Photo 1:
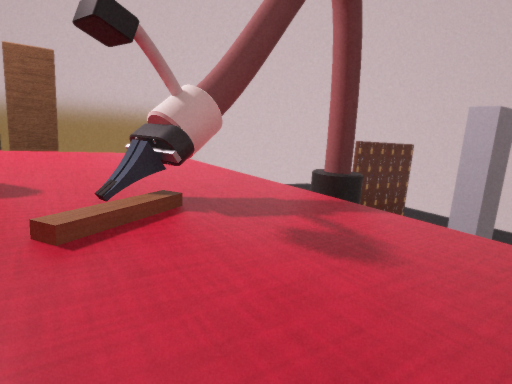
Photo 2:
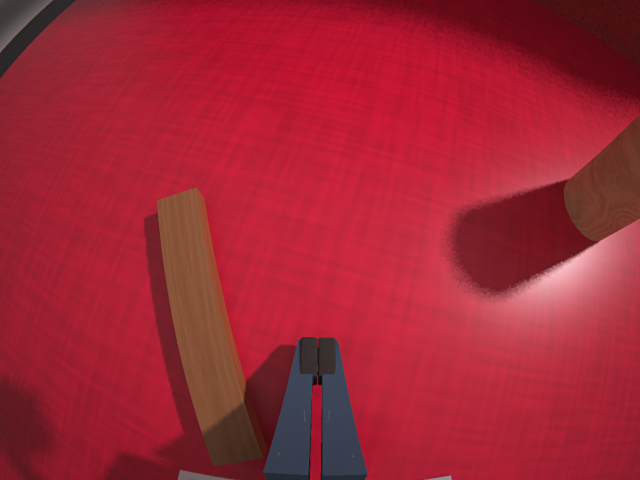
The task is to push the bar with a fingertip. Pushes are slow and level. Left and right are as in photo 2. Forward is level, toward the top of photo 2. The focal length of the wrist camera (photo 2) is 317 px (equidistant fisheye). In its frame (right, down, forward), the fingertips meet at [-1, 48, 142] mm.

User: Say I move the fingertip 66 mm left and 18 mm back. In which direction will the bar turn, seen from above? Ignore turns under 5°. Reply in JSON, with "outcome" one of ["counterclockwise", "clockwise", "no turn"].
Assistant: {"outcome": "clockwise"}

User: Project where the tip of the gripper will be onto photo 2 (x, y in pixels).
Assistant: [182, 371]

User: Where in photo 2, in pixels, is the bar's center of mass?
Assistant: [201, 321]

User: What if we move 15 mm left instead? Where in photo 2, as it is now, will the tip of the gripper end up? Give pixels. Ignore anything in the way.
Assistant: [285, 342]

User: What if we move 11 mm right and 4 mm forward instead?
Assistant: [341, 334]

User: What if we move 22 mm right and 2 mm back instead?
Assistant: [364, 347]
